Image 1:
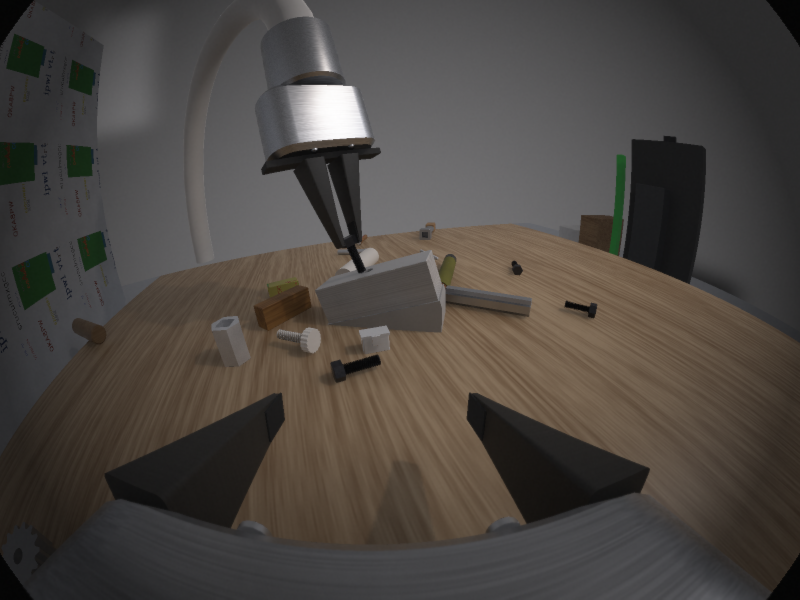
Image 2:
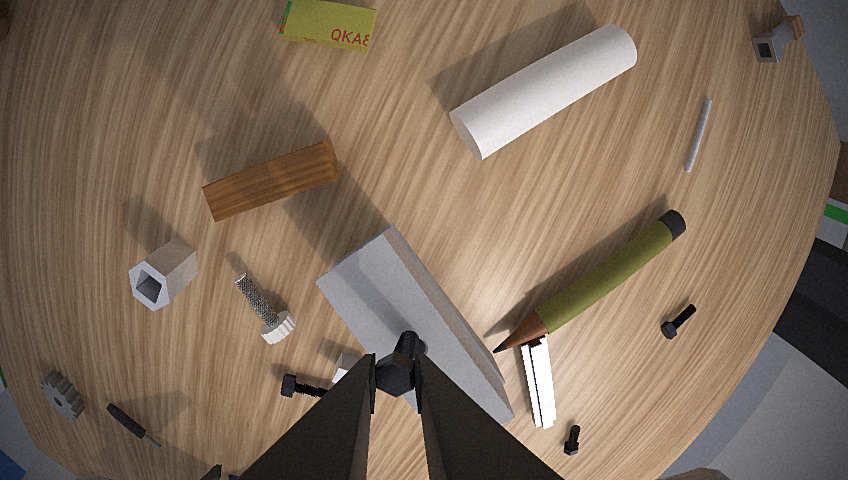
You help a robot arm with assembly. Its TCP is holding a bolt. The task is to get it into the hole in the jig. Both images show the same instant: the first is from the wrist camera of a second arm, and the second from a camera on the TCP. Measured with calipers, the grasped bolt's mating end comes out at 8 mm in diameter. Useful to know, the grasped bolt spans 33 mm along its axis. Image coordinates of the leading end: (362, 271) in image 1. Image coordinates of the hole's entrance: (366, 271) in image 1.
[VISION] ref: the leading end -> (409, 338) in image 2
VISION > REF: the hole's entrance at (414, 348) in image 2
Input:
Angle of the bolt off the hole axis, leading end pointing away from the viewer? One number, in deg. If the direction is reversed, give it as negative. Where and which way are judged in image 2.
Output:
-3
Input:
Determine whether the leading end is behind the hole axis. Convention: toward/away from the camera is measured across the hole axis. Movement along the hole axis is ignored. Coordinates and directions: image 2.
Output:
no
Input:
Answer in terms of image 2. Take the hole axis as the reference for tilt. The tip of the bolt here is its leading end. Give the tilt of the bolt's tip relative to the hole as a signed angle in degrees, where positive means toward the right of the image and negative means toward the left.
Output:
+6°
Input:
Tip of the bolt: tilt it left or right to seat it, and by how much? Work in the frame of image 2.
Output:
Left by 6°
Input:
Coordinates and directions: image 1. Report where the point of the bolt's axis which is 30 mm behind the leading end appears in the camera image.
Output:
(347, 240)
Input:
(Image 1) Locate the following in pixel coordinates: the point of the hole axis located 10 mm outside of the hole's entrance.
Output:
(362, 260)
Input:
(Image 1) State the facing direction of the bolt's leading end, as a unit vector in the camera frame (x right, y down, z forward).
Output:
[0.36, 0.83, 0.42]
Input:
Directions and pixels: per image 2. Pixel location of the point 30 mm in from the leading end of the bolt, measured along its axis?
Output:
(394, 376)
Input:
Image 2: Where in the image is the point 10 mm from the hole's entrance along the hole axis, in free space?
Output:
(412, 359)
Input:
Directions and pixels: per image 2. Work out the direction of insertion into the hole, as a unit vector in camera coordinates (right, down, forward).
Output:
[0.02, -0.11, 0.99]
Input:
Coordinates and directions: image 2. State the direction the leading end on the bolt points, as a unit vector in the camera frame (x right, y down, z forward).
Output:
[0.13, -0.15, 0.98]
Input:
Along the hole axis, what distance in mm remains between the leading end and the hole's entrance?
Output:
0.6 mm
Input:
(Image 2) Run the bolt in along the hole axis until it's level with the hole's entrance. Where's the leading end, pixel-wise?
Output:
(409, 338)
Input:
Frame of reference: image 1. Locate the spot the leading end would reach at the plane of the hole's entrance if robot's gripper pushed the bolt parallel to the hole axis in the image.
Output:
(362, 271)
